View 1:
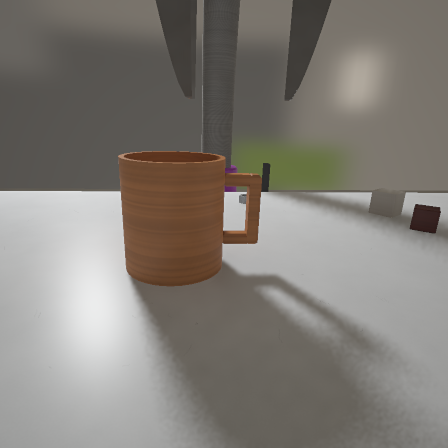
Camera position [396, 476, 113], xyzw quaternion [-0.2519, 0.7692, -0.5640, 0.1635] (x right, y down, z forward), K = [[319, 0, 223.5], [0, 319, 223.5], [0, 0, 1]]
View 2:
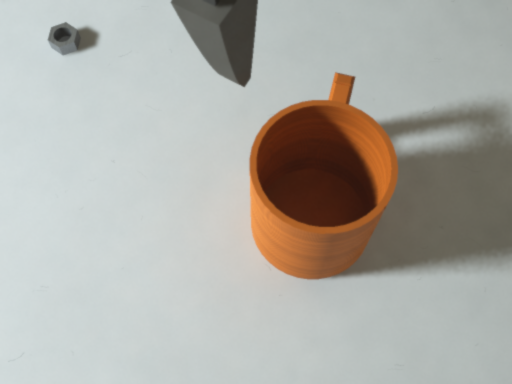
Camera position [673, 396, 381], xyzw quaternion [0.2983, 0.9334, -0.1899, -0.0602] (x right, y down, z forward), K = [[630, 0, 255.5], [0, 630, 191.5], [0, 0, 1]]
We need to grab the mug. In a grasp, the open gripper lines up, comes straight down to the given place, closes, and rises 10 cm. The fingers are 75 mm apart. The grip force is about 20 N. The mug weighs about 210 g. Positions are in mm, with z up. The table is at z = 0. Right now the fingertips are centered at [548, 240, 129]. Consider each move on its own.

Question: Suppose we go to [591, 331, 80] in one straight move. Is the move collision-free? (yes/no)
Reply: yes

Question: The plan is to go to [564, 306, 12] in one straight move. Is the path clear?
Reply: No

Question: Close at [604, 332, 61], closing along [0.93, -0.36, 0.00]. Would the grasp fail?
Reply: Yes

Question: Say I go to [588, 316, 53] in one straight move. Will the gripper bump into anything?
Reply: Yes

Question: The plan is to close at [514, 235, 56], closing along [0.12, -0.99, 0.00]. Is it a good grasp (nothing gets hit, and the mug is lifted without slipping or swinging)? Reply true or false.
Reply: false

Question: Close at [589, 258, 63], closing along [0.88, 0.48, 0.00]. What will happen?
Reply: The fingers miss it, and close on air.
